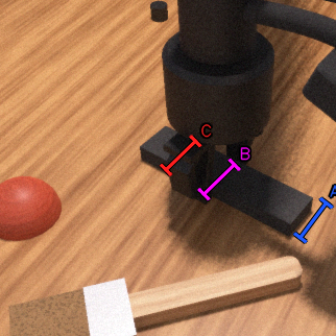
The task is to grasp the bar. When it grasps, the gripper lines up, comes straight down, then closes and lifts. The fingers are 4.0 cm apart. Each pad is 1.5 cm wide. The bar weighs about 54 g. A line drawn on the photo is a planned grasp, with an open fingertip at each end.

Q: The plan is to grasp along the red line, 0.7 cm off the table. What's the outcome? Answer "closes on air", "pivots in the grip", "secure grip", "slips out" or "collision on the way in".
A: secure grip
